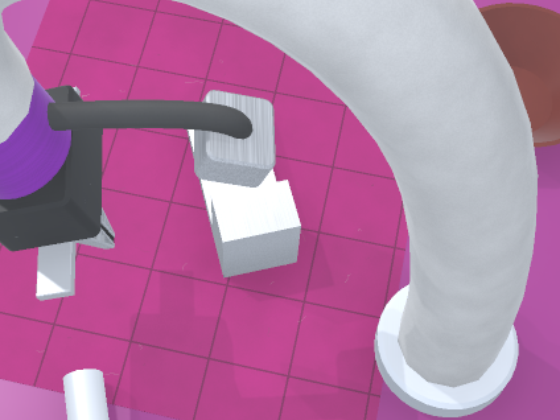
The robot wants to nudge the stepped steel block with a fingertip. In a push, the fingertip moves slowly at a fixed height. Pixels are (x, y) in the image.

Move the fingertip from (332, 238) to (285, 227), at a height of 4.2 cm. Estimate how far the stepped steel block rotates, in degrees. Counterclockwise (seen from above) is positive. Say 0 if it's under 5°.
-9

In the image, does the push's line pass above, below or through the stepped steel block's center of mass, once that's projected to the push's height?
Below it
